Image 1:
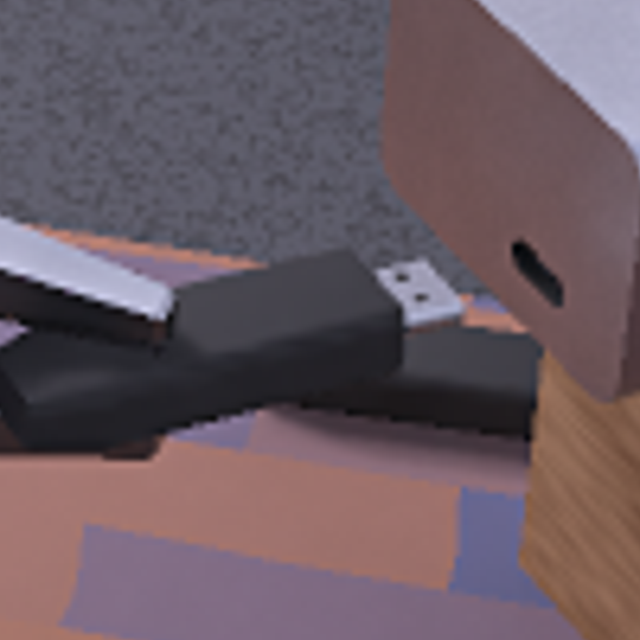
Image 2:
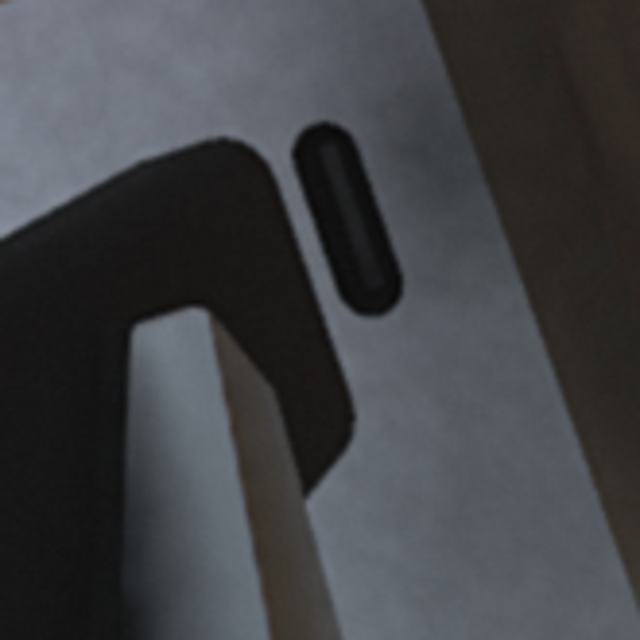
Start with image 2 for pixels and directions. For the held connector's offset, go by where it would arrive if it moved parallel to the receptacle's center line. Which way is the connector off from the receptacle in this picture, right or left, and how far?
Left, 0.6 mm
